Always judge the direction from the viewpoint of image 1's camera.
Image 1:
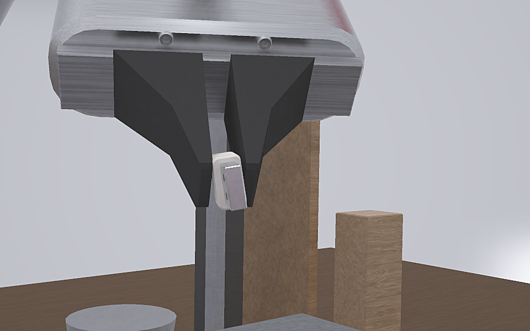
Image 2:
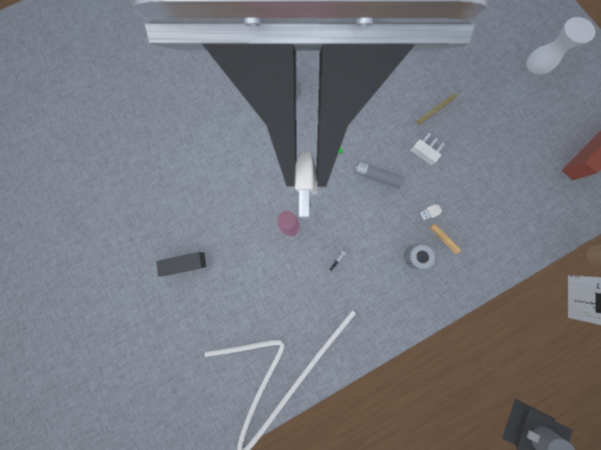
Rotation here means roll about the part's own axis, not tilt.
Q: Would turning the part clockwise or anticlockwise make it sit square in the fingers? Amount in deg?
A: Clockwise, 10 degrees
